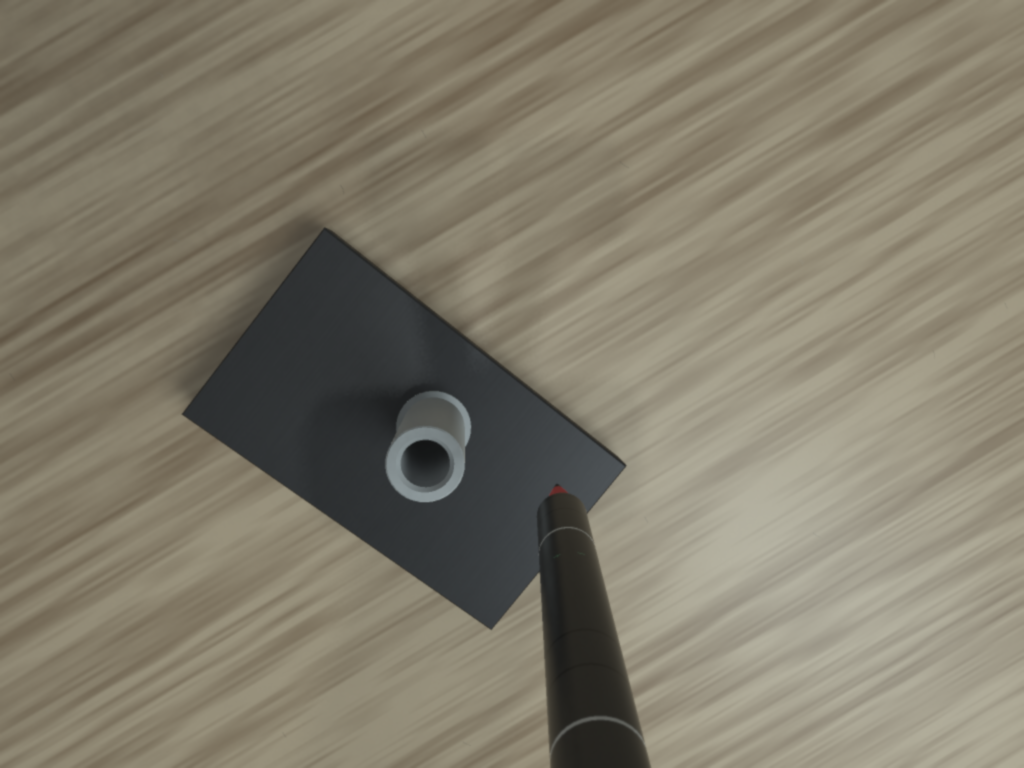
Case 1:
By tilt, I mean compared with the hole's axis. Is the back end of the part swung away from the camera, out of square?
Yes

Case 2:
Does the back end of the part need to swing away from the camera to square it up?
No

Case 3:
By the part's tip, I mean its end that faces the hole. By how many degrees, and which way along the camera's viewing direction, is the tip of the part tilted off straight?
2° toward the camera

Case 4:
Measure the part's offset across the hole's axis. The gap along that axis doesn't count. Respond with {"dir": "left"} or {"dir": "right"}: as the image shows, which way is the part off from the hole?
{"dir": "right"}

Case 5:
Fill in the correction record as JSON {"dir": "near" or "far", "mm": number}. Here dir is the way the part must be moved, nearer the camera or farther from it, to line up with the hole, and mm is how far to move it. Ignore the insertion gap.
{"dir": "near", "mm": 10.1}

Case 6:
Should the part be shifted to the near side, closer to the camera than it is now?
Yes

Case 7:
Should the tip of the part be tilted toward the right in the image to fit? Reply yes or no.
no

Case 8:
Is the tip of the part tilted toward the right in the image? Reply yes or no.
yes
